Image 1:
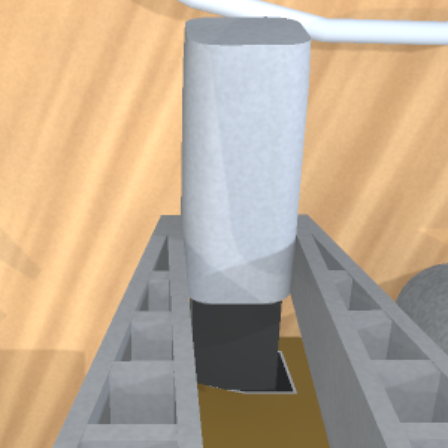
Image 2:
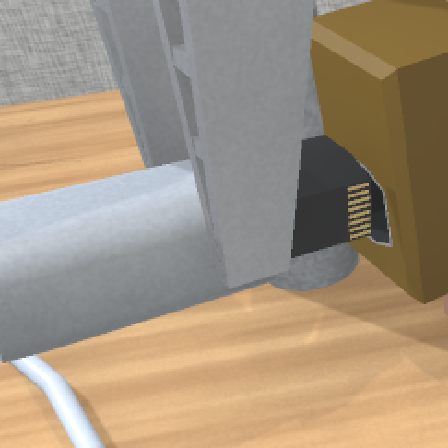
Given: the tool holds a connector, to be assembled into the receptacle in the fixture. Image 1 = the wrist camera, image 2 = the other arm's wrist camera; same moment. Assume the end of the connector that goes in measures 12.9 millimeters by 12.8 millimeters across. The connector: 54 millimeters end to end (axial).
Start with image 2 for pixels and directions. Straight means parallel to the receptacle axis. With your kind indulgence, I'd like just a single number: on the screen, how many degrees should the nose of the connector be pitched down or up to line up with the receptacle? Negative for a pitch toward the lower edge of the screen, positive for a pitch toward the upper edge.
+5°
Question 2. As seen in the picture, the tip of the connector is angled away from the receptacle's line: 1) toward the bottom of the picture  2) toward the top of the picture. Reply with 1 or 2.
1
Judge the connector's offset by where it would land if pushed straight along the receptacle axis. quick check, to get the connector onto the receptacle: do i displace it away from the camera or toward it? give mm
away from the camera, 6 mm
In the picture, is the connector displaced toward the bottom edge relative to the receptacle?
No
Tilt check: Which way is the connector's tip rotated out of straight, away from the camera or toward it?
The tip is rotated 5° away from the camera.
